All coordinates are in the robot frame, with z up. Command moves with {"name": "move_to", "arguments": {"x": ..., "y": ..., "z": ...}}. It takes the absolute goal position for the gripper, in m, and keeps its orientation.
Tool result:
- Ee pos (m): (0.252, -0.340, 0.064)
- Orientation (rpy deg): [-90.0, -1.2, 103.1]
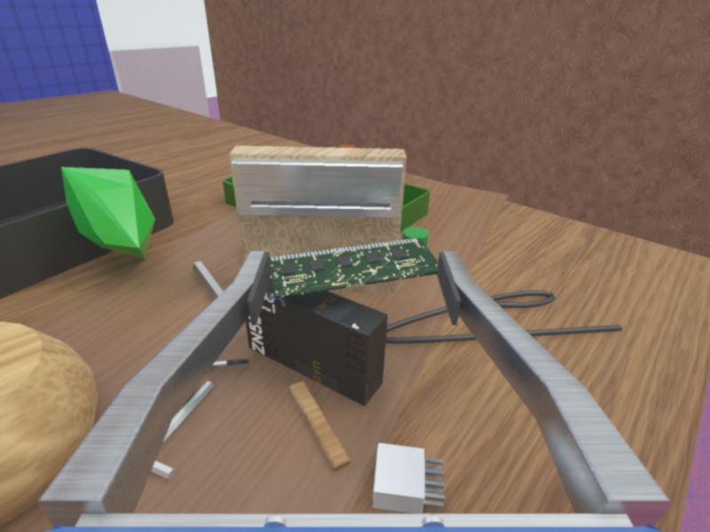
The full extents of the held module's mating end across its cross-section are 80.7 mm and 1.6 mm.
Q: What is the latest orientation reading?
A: [-90.0, -1.2, 103.1]

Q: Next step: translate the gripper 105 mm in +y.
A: {"name": "move_to", "arguments": {"x": 0.252, "y": -0.235, "z": 0.064}}
